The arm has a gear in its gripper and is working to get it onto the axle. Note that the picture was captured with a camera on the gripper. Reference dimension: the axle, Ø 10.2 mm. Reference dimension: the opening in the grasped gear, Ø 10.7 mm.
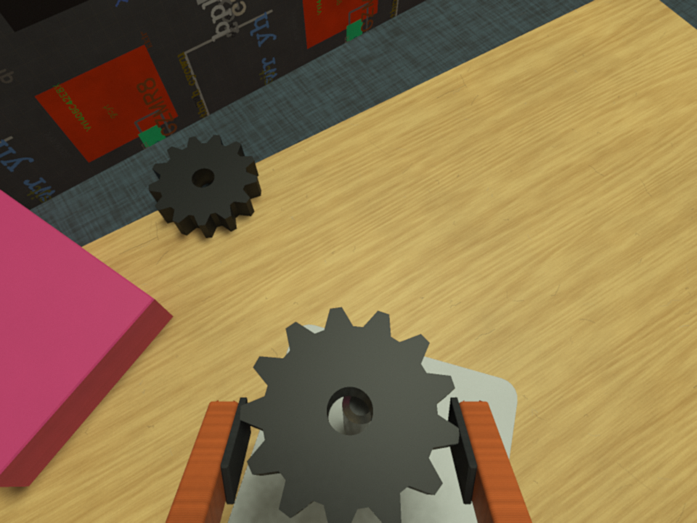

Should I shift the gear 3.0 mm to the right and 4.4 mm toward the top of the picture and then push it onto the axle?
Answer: Yes. It's already straight, so go ahead.
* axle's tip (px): (360, 403)
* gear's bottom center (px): (349, 417)
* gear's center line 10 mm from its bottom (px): (349, 412)
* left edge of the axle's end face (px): (349, 403)
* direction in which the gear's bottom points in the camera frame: [0.00, 0.43, 0.90]
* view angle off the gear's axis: 7°
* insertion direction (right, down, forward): [0.00, 0.42, 0.91]
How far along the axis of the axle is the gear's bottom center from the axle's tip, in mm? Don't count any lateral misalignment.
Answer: Can't tell exactly from nearly end-on: roughly 0 to 12 mm. A look from the side would help.
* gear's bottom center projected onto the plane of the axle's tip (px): (349, 420)
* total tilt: 1°
